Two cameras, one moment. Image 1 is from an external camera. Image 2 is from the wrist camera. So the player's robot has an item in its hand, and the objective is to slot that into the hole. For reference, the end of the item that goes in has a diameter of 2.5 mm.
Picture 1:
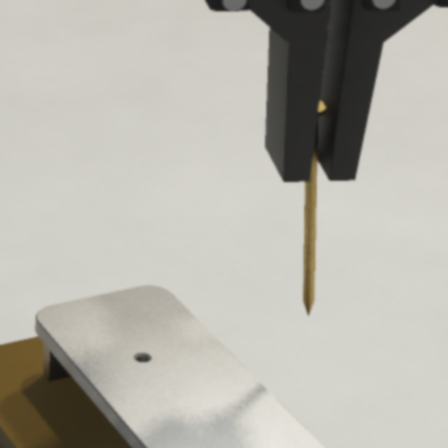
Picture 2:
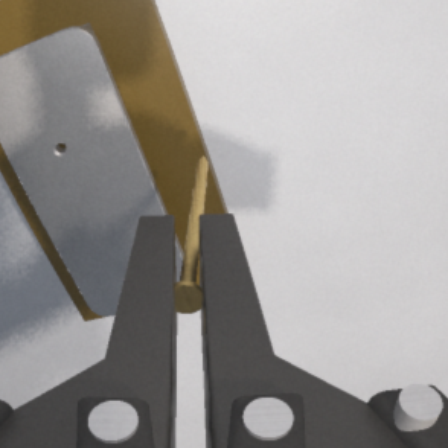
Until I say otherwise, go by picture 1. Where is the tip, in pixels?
[308, 315]
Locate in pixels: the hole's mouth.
[142, 357]
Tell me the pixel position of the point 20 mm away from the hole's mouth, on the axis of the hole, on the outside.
[147, 276]
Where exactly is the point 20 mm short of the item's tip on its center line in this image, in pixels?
[309, 233]
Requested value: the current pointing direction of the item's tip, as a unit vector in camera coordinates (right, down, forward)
[0.06, 0.87, 0.49]
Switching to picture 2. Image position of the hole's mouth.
[60, 148]
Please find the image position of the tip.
[203, 156]
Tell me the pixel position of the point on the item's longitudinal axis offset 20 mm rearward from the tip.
[198, 199]
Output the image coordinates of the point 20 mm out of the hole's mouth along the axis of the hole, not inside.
[39, 186]
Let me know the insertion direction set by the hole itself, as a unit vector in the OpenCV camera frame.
[0.04, -0.53, 0.85]
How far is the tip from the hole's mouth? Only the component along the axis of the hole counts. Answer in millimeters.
8 mm
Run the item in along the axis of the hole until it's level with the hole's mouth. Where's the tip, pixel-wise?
[202, 143]
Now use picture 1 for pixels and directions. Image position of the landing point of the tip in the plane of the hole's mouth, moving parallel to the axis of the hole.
[304, 348]
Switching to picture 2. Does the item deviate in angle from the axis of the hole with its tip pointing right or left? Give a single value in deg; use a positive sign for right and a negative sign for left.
+4
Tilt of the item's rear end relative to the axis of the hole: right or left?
left
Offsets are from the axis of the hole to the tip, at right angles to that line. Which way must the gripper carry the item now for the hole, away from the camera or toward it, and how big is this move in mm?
Away from the camera, 11 mm.
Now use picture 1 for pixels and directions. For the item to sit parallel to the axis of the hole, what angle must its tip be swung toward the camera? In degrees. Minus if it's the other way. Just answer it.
+1
